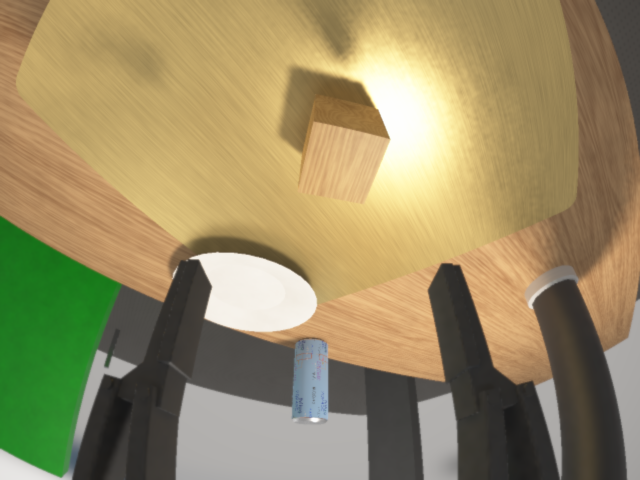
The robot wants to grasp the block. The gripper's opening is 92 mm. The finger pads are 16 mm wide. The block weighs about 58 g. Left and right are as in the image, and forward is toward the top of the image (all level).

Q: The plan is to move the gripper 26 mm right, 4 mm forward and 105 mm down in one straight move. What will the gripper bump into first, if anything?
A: Nothing
